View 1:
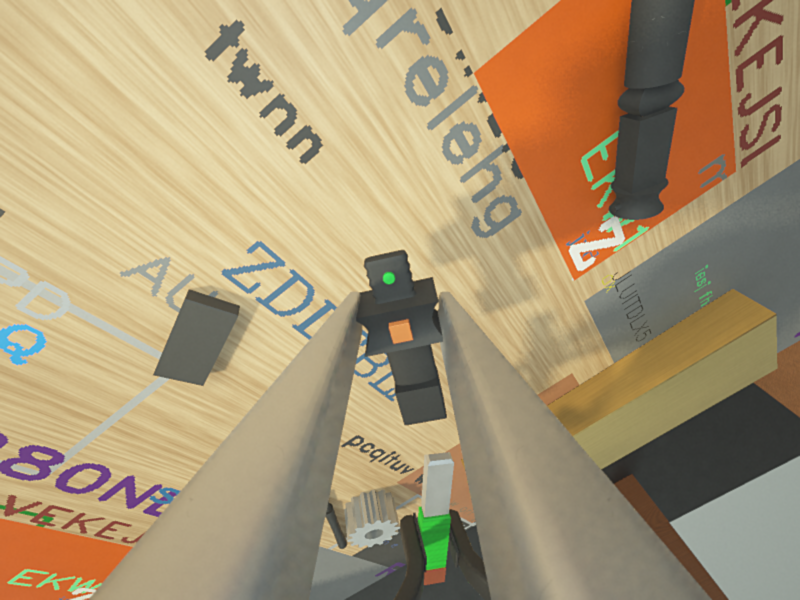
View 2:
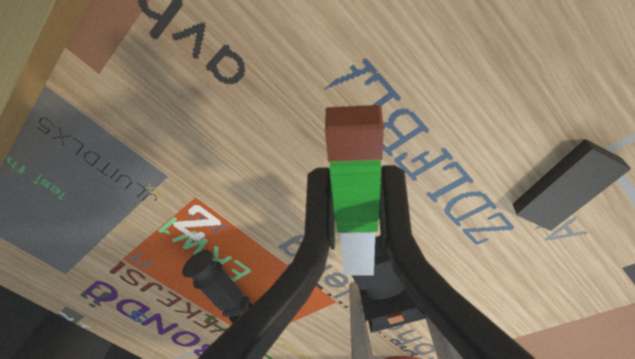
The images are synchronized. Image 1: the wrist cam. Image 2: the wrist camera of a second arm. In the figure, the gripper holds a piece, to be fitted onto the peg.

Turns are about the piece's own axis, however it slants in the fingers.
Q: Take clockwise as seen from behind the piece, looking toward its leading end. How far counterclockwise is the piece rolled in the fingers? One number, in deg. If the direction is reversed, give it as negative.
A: 0
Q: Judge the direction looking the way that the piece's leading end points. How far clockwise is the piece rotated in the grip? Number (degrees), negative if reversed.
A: 0
